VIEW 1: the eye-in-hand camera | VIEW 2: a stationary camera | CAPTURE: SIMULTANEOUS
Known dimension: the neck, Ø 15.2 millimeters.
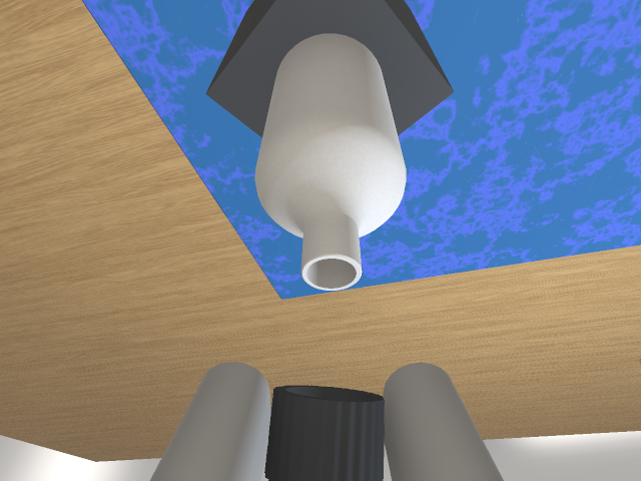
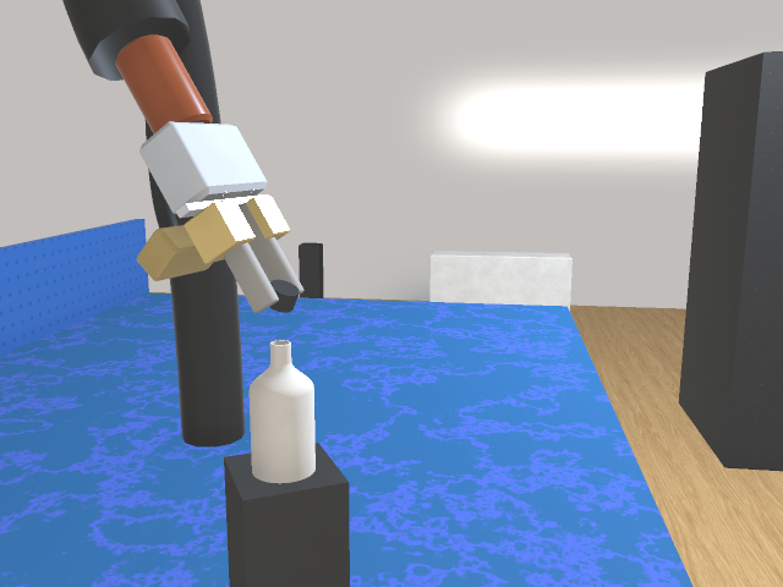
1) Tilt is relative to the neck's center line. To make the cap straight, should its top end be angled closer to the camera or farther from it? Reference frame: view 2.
It should be angled farther from the camera.
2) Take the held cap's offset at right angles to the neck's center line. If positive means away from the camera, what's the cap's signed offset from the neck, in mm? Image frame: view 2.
-0.6 mm
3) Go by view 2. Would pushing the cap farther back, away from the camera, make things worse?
No
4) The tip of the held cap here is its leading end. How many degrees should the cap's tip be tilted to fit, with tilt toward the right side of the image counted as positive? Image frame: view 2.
19°
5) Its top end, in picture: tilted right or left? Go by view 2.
right
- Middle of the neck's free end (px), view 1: (331, 274)
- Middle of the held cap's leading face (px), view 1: (329, 392)
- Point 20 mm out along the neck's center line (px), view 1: (332, 350)
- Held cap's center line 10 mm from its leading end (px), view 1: (325, 450)
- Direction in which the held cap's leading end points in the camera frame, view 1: [0.08, -0.95, 0.29]
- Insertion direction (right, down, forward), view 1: [0.01, -0.74, 0.67]
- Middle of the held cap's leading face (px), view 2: (278, 304)
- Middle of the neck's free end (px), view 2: (280, 342)
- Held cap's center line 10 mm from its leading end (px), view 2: (283, 292)
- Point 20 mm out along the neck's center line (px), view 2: (279, 315)
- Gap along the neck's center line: 28.7 mm
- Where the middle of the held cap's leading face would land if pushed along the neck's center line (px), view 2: (280, 343)
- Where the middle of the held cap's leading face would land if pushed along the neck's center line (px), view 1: (328, 274)
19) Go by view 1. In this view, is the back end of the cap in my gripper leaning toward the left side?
Yes
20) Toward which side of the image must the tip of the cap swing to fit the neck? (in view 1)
Left
